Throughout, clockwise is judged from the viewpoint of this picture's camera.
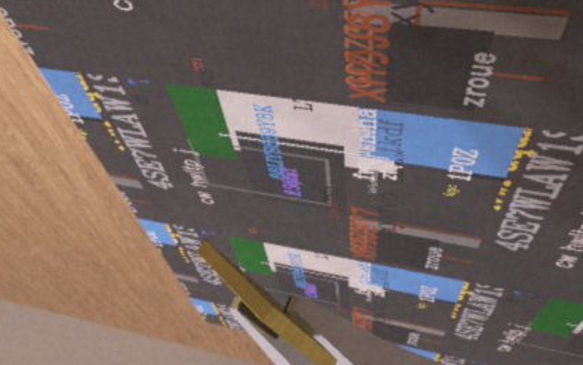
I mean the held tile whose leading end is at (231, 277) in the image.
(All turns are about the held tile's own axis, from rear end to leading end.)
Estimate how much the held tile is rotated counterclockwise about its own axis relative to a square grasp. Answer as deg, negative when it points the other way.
-30
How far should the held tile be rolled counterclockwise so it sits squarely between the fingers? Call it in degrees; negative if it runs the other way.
30
